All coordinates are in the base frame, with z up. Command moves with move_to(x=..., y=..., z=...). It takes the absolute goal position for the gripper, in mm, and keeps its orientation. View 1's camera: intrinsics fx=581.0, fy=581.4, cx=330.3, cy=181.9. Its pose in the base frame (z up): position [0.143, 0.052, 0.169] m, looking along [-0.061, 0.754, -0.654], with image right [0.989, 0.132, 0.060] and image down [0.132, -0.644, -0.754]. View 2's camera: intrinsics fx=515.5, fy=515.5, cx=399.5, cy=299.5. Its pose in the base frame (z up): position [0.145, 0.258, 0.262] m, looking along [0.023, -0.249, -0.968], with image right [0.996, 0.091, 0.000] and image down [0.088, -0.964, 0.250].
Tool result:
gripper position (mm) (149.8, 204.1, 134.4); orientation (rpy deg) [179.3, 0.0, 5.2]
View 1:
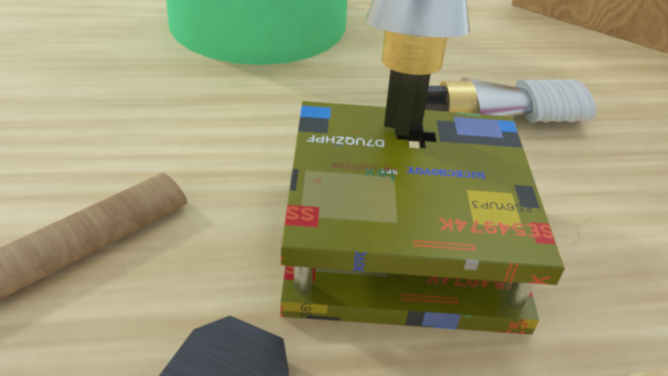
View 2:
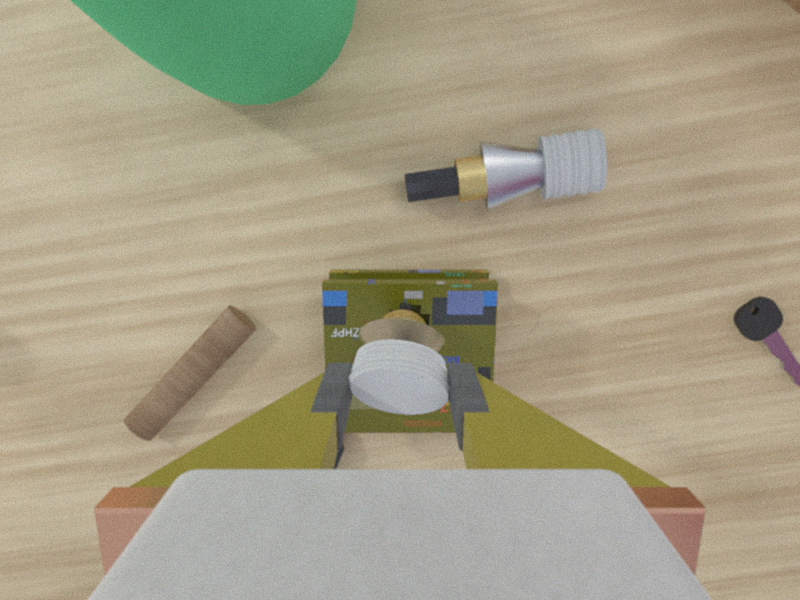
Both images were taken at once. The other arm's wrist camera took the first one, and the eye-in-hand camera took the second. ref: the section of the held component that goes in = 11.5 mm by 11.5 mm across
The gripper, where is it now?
(149.8, 204.1, 134.4)
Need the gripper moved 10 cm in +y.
move_to(x=149.8, y=304.1, z=134.4)
